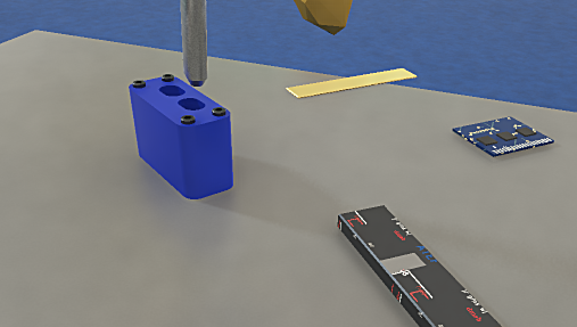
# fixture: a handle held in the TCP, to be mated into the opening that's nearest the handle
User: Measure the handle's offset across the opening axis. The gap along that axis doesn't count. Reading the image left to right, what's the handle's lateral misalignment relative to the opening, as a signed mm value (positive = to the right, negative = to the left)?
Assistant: +3 mm

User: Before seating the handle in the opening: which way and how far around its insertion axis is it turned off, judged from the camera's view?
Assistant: clockwise 12.5°

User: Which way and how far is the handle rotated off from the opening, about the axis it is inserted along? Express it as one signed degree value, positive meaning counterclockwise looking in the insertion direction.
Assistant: -12.5°

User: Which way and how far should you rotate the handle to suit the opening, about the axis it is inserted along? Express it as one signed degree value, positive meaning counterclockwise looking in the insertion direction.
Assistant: +12.5°

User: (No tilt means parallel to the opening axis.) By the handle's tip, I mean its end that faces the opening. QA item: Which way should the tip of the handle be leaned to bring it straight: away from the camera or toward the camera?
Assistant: The tip should be leaned 4.7° toward the camera.

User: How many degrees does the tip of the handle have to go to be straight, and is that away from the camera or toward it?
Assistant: 4.7°, toward the camera

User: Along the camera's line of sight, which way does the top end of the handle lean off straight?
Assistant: Toward the camera

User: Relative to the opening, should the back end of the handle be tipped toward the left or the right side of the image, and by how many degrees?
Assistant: Toward the left side, 2.5 degrees

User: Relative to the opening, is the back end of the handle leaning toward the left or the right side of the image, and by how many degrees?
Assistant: Toward the right side, 2.5 degrees
